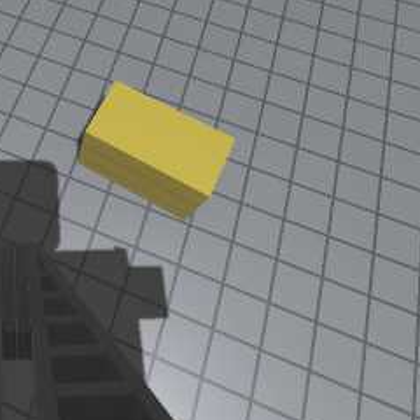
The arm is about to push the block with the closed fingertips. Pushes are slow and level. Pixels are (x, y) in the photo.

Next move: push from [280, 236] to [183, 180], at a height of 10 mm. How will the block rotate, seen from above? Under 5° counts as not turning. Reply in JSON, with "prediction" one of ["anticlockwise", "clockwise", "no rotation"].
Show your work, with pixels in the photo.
In the photo, it goes mostly left.
The center of mass is at [150, 151]. Projected to the push's height, it's at [146, 158].
The push's line passes through the center of mass.
Pushing left, through the center of mass, slides it with almost no turn.
Answer: {"prediction": "no rotation"}
